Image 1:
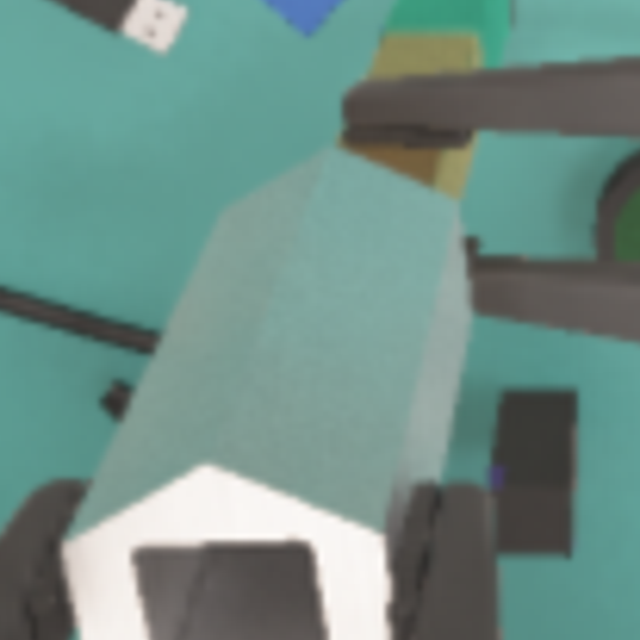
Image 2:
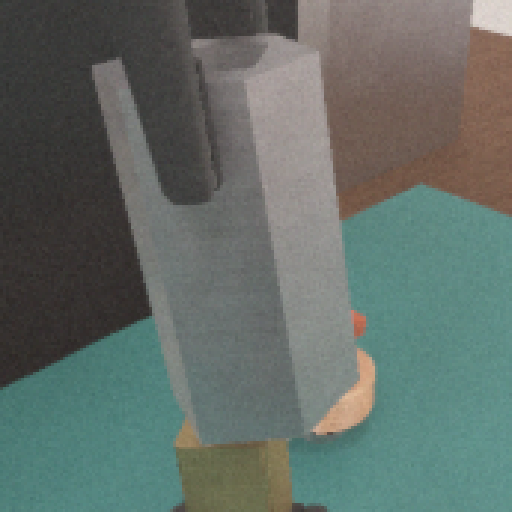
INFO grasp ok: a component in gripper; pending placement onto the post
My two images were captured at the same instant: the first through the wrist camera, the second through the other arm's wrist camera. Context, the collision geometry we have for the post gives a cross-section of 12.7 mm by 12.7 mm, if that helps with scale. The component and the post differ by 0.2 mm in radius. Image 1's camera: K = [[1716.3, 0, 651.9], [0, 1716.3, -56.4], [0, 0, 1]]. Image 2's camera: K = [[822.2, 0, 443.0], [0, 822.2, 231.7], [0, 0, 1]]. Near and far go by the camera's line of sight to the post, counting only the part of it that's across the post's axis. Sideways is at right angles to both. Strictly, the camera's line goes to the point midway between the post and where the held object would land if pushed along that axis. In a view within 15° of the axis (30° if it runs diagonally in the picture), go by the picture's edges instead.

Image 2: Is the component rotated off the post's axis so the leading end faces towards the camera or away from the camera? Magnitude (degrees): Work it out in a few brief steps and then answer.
If it were straight, the component would be seen about 54° from end-on
It's seen about 55° from end-on
Its back end leans 55 - 54 = 1° away from the camera, so its leading end points towards the camera
Answer: towards, 1°
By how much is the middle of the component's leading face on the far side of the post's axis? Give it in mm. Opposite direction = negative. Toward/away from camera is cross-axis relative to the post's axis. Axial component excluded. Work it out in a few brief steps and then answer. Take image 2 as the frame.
Image 2: leading end at (267, 388), post at (230, 417)
Image 1: leading end at (349, 263), post at (359, 289)
Let g be the gap along the axis, d the offset away from image 2's camera, and s the offset to the right in image 2
s ≈ 5.4 mm
In image 2 it looks 3.0 mm out along the axis: 0.8 g + 0.61 d - 0.02 s = 3.0
In image 1 it looks -1.7 mm across the axis (right is positive): -0.8 d - 0.6 s = -1.7
Solving: g = 5.4 mm, d = -1.9 mm
Answer: -1.9
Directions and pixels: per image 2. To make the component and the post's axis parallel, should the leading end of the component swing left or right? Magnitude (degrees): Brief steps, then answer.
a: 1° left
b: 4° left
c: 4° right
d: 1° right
Leading end at (267, 388)
30 mm back along its center line: (229, 189)
If it were straight, that would be at (245, 189)
The difference has a component of 16.0 px left
At about 8.36 px/mm, that's 16.0 / 8.36 = 1.9 mm
Its back end leans asin(1.9 / 30) = 4° that way, so its leading end points right
Answer: b
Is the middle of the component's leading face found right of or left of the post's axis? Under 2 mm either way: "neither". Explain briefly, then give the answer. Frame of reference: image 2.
Leading end at (267, 388), post at (230, 417)
Gap along the axis ≈ 5.3 mm
Pushed straight on, it lands at (270, 419)
Its miss has a component of 39.5 px right
Scale that way ≈ 7.29 px/mm
Offset = 39.5 / 7.29 = 5.4 mm
Answer: right
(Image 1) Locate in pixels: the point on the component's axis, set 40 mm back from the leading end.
(254, 553)
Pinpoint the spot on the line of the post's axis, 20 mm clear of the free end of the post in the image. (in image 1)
(320, 400)
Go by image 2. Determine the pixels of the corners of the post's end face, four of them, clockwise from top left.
(198, 390), (283, 391), (265, 448), (172, 447)
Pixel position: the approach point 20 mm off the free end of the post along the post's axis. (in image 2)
(214, 295)
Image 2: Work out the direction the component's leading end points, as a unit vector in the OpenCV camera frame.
[0.06, 0.90, 0.43]
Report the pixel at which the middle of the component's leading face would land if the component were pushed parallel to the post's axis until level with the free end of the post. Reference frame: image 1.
(358, 237)
